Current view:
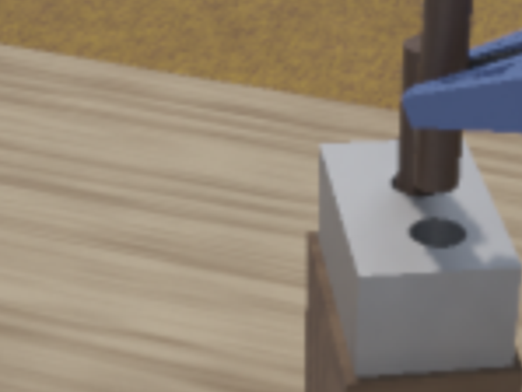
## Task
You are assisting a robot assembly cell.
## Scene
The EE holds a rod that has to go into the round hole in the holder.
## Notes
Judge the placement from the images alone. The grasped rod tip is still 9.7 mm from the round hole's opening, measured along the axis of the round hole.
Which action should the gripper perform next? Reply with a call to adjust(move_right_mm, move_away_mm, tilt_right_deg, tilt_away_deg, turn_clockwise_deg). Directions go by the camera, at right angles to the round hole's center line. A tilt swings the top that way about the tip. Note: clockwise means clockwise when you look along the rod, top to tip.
adjust(0.8, -0.7, 0, 0, 0)

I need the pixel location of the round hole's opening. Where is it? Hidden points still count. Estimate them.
(437, 232)

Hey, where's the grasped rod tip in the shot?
(436, 182)

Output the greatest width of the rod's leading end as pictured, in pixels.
47 px

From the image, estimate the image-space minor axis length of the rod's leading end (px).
22 px

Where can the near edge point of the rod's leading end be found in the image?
(435, 193)

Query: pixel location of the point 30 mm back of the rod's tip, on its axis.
(446, 22)

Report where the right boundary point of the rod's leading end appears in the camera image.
(459, 183)

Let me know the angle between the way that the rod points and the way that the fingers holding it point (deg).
65°

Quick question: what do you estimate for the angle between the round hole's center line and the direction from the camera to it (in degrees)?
59°

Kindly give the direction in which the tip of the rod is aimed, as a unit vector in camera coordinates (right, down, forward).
[-0.05, 0.87, 0.50]

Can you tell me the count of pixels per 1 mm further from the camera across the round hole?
2.9

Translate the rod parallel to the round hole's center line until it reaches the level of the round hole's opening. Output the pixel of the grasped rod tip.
(433, 230)
